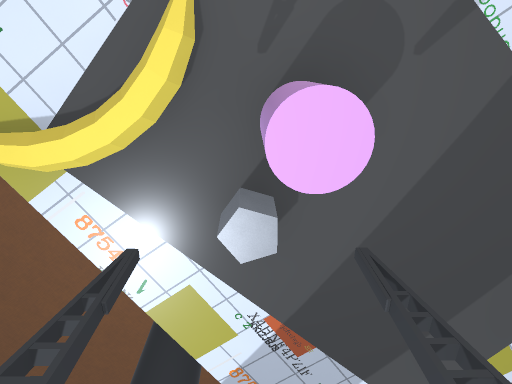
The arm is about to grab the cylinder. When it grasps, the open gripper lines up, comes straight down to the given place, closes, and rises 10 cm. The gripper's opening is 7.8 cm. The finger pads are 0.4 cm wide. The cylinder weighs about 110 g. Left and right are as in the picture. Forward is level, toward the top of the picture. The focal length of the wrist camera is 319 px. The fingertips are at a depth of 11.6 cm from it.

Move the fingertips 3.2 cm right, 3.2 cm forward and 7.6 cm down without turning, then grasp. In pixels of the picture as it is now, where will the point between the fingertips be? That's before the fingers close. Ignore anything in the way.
(304, 128)

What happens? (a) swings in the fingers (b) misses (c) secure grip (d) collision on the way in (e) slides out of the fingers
c

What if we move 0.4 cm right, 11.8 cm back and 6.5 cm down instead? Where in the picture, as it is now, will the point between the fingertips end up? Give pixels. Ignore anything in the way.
(255, 352)

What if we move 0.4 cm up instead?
(247, 258)
